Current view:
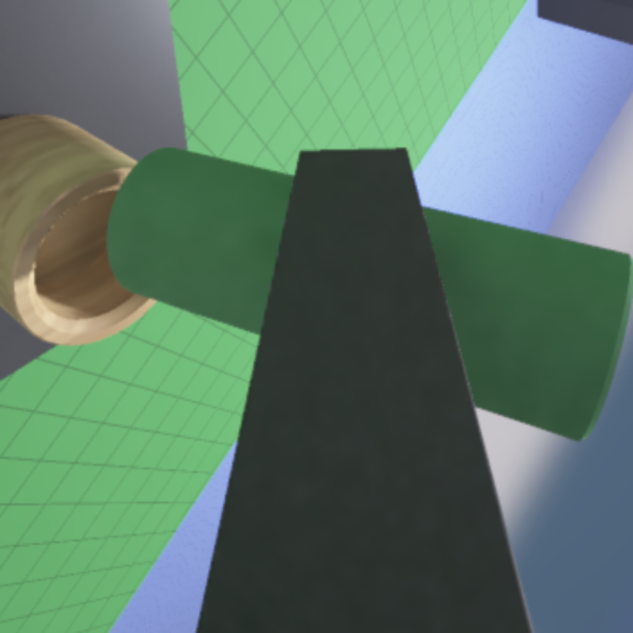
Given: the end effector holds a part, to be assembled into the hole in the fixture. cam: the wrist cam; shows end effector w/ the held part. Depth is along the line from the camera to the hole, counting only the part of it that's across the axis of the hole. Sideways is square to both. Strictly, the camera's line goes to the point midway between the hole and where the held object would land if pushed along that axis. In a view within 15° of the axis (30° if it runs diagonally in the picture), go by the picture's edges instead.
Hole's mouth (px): (111, 260)
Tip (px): (161, 222)
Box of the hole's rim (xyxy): [40, 194, 170, 324]
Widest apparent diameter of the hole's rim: 151 px
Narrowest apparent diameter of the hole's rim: 105 px
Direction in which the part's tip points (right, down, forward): [-0.92, -0.25, 0.31]
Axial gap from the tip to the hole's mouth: 10.9 mm
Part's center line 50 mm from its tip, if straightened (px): (423, 390)
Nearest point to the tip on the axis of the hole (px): (150, 289)
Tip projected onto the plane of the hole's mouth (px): (119, 195)
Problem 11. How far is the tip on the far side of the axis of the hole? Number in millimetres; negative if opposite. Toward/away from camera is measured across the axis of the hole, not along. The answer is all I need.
-7.8
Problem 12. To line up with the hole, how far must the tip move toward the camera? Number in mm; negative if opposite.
-7.8
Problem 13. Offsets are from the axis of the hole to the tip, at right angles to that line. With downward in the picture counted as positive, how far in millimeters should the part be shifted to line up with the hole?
+10.0 mm
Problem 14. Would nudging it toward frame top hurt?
Yes
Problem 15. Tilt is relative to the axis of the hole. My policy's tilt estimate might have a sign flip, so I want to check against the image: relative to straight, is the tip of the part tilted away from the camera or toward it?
The tip is tilted toward the camera.
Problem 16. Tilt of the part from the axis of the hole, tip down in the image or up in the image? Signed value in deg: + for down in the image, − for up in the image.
15
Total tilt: 15 deg
